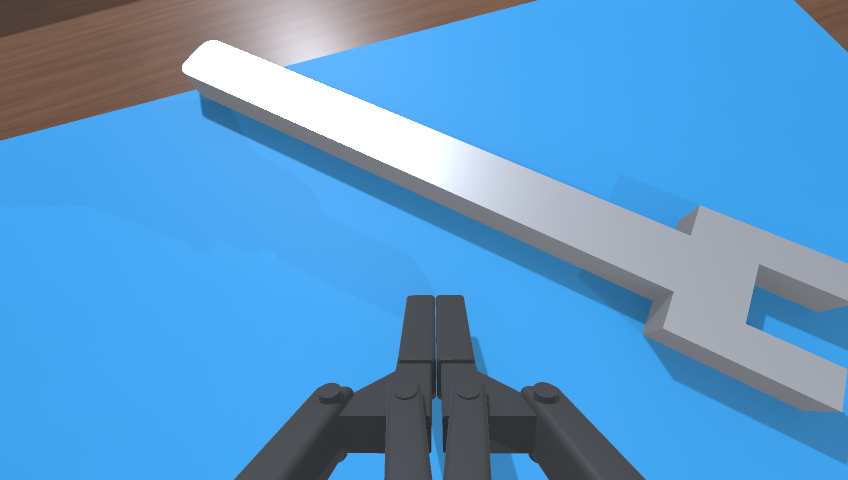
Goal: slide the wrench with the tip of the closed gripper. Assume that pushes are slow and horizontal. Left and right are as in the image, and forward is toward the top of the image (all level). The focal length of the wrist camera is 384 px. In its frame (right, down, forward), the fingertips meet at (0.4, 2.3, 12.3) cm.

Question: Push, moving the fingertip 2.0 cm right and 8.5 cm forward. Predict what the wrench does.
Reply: It slides, and turns clockwise by about 10° (seen from above).

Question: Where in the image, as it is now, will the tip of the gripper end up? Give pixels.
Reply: (482, 101)

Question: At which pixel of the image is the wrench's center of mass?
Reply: (488, 189)
